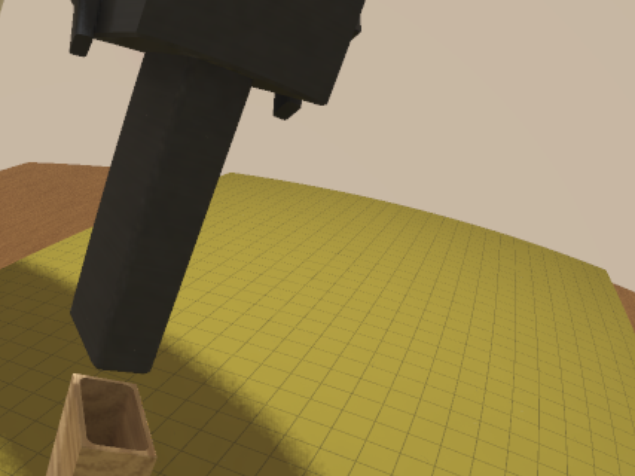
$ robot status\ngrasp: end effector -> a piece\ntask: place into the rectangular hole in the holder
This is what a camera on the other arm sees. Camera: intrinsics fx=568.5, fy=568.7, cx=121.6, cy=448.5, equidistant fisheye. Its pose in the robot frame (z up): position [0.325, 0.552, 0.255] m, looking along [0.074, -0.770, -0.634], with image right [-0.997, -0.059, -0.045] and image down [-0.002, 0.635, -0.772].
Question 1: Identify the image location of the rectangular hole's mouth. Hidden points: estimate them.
[112, 411]
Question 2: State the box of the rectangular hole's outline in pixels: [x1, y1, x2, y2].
[79, 376, 150, 452]
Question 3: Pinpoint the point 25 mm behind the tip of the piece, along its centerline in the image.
[128, 274]
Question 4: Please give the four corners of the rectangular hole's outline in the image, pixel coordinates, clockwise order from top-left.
[79, 376], [132, 385], [150, 452], [87, 443]
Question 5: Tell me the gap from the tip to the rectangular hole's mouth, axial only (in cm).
2.31
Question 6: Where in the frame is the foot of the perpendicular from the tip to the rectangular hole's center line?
[130, 354]
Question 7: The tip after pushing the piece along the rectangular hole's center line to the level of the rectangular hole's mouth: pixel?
[90, 399]
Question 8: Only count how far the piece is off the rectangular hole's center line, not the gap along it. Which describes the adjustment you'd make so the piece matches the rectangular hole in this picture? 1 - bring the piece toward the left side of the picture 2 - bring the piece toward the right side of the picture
2
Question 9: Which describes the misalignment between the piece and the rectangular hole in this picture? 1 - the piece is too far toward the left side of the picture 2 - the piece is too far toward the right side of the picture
1
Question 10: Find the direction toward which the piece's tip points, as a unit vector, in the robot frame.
[0.31, 0.06, -0.95]
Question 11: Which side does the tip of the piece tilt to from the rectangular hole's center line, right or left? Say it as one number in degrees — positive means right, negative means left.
0
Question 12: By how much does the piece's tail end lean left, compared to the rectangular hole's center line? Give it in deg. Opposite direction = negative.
0
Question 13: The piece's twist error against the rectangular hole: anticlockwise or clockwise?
The twist error is anticlockwise.
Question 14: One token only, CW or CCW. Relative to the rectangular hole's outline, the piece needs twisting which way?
CW
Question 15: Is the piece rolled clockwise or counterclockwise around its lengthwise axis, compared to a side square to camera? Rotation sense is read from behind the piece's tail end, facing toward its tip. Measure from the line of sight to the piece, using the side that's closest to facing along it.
counterclockwise
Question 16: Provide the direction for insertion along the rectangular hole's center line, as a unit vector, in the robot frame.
[0.31, 0.06, -0.95]
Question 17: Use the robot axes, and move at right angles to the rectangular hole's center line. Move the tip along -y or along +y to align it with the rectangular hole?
+y
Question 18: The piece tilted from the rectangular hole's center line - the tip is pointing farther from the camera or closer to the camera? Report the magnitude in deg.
0 degrees
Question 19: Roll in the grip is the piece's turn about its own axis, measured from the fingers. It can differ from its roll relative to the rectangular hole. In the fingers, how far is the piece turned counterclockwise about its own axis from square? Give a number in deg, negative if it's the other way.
9
